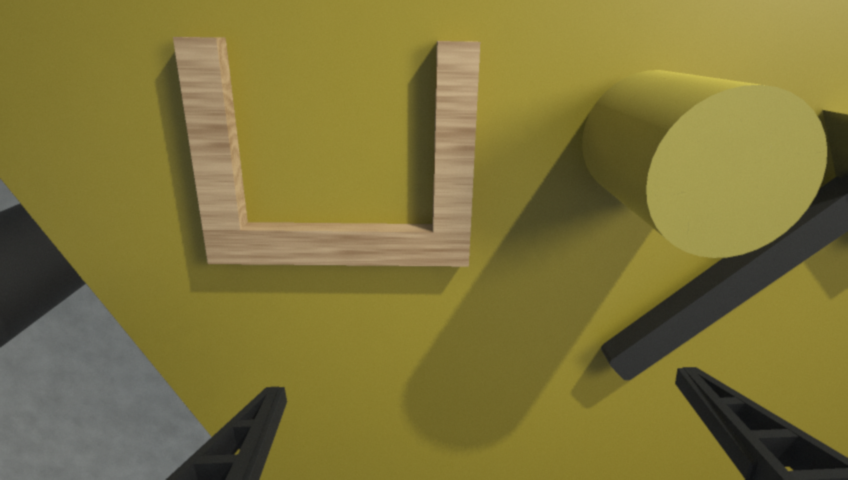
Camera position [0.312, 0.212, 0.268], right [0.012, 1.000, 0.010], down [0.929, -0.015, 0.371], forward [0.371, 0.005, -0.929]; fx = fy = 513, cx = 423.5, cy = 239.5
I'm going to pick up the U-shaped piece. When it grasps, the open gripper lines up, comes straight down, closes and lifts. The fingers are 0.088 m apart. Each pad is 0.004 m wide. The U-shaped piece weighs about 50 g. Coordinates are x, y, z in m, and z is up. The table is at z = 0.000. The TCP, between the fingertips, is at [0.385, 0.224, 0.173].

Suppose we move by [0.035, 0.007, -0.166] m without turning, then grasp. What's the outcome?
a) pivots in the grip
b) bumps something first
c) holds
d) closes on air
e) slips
b

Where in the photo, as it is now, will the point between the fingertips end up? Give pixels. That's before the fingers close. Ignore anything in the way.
[457, 246]

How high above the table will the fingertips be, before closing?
0.007 m

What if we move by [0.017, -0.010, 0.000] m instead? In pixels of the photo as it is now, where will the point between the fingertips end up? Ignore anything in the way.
[437, 445]

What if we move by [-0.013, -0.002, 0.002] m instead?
[473, 341]
